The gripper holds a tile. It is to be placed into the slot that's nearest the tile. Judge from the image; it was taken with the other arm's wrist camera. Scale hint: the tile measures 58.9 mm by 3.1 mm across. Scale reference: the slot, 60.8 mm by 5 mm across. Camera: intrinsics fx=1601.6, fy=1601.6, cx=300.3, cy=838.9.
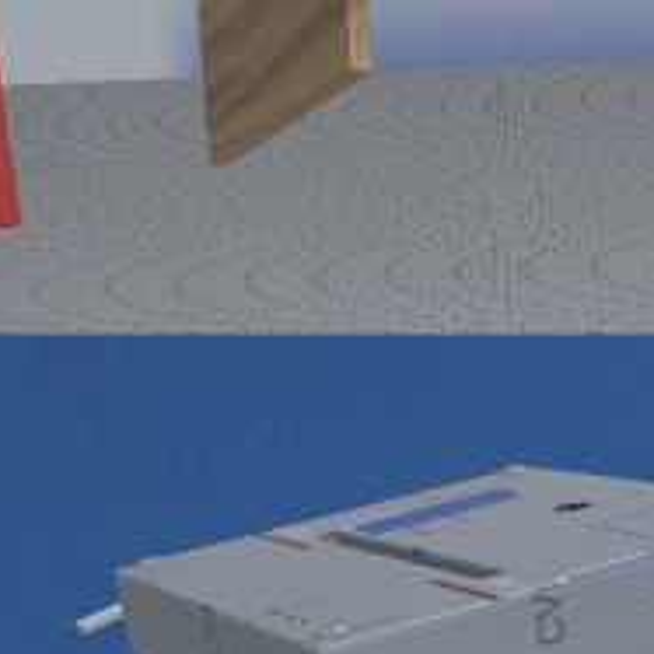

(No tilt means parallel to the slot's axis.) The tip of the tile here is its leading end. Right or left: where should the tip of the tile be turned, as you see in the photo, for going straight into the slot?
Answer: right
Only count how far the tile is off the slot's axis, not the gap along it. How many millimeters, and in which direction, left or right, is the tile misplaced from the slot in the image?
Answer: 8.7 mm, left
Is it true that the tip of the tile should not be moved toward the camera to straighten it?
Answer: Yes
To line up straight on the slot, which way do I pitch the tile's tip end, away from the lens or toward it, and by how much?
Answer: Away from the lens, 10°
